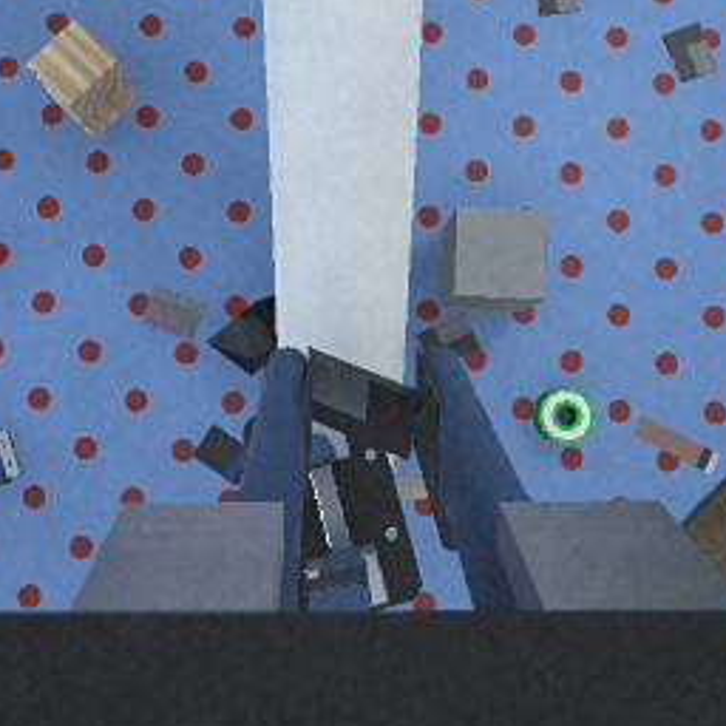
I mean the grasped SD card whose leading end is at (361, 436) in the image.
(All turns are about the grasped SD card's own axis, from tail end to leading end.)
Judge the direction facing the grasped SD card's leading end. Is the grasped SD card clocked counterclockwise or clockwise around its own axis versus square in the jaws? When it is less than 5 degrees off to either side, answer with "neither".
Counterclockwise
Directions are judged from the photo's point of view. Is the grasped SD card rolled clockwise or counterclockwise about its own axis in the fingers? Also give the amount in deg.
Clockwise, 25 degrees
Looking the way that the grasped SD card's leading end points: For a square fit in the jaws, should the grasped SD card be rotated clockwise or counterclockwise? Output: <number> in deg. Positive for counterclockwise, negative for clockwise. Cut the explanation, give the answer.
25
